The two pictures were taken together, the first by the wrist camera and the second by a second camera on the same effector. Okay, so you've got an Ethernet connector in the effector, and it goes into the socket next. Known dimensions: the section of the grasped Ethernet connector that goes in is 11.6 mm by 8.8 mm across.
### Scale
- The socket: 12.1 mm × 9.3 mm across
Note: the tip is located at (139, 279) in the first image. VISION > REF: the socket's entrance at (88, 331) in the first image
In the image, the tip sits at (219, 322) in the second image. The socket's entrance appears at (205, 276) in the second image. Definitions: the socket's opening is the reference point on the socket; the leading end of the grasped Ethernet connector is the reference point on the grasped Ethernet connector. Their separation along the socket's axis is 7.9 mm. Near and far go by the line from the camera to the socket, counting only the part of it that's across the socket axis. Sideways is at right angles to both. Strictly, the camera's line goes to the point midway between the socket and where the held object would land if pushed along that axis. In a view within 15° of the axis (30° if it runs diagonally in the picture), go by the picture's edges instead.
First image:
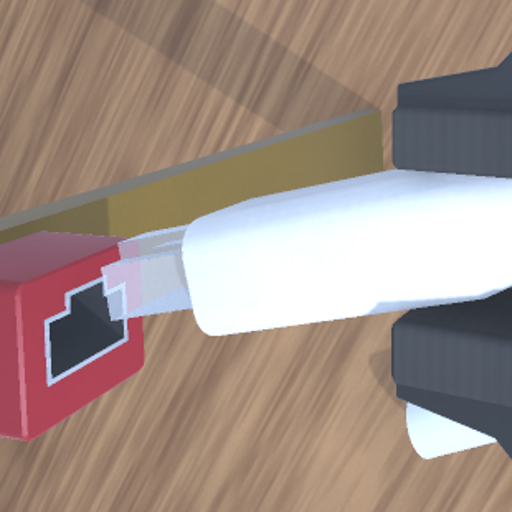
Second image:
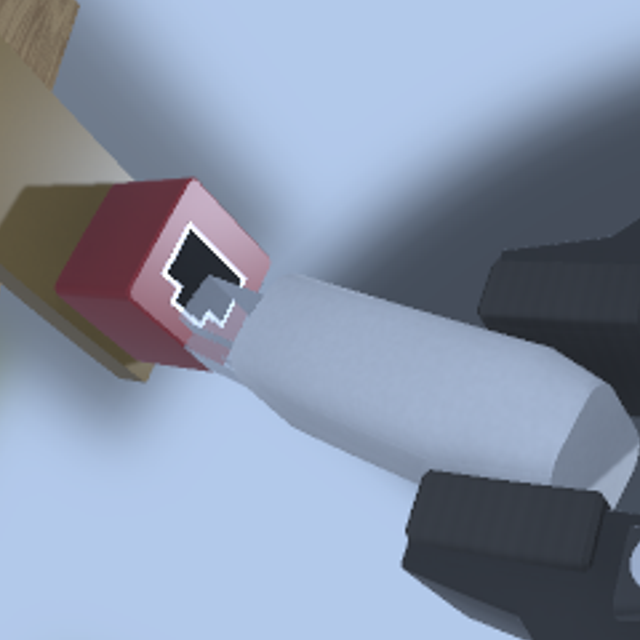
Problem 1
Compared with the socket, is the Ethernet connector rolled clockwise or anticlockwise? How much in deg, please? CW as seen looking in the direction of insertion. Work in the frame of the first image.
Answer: 2 deg clockwise
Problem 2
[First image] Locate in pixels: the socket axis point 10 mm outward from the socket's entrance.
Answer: (150, 338)
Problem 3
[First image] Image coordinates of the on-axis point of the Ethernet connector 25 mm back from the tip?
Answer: (301, 250)
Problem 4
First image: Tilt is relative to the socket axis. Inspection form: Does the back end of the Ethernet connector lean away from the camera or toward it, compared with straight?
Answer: The back end leans 5° toward the camera.
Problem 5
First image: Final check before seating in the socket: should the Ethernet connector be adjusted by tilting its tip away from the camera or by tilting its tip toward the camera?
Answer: It should be adjusted by tilting its tip 5° toward the camera.
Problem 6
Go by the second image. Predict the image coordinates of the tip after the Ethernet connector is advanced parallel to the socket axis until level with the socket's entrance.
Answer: (179, 318)
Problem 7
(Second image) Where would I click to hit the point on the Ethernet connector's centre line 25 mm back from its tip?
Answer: (356, 376)
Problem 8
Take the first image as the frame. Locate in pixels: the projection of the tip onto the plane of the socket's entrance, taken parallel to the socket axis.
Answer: (91, 274)
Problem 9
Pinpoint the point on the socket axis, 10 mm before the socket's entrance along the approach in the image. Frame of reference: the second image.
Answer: (257, 278)
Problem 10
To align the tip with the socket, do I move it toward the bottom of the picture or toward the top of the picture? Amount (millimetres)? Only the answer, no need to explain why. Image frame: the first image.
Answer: 7.0 mm down
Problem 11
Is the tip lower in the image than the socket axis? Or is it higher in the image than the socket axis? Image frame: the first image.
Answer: Higher
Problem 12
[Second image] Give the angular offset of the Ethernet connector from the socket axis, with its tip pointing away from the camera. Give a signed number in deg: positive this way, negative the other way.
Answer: 6
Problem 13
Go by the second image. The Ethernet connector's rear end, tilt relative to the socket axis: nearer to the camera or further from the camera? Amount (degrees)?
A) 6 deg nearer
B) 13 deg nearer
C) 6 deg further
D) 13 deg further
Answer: A
